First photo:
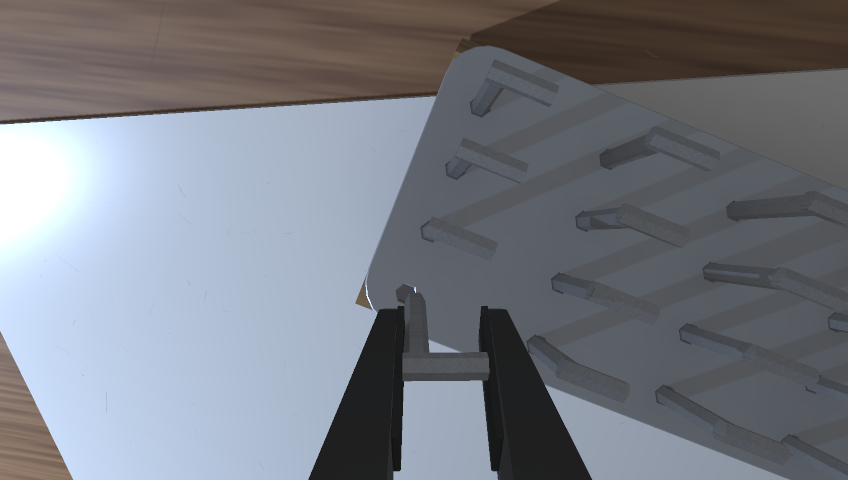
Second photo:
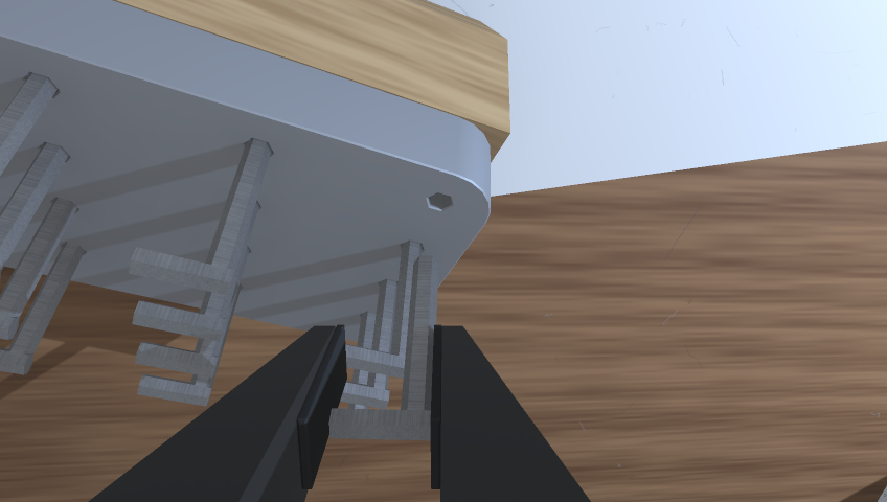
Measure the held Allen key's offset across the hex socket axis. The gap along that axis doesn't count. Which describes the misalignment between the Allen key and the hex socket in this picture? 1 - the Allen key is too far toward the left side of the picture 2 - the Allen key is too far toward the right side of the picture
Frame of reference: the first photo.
2
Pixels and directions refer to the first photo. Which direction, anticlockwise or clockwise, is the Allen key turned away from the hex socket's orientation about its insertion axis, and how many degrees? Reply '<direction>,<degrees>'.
anticlockwise,22
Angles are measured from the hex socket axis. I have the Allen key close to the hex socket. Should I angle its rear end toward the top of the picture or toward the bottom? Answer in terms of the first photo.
Top
